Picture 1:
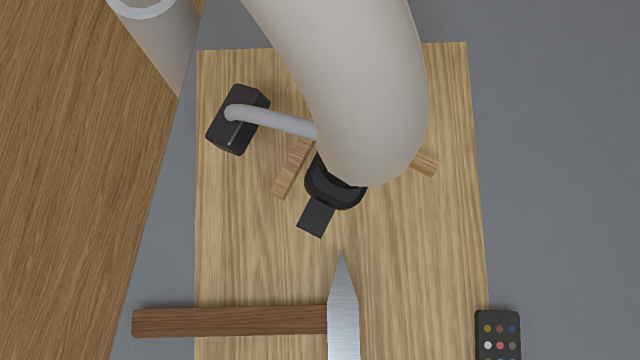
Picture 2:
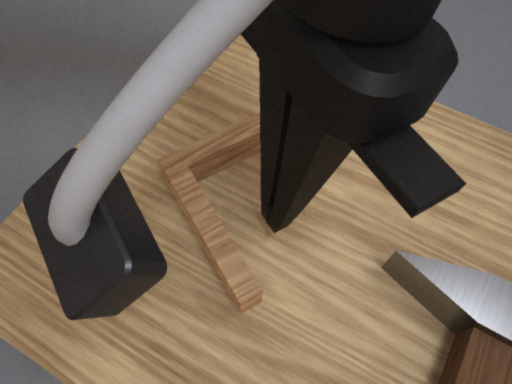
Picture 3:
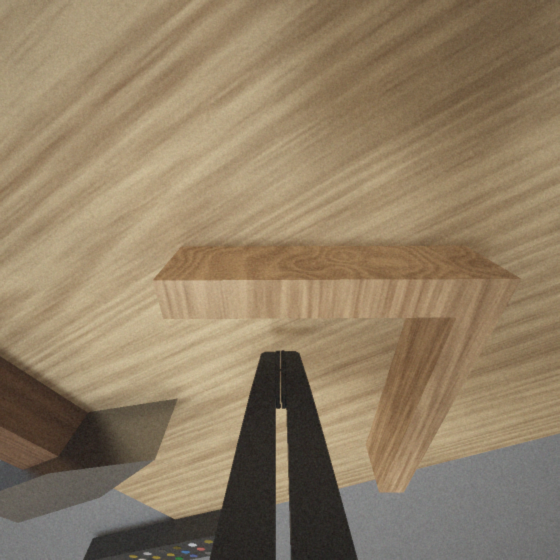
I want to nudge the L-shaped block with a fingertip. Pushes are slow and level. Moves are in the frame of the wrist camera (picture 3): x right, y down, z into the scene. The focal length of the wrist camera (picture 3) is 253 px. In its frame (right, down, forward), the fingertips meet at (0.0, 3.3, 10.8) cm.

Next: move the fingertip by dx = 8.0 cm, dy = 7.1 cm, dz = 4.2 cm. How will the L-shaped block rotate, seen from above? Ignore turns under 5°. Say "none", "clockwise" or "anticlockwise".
anticlockwise
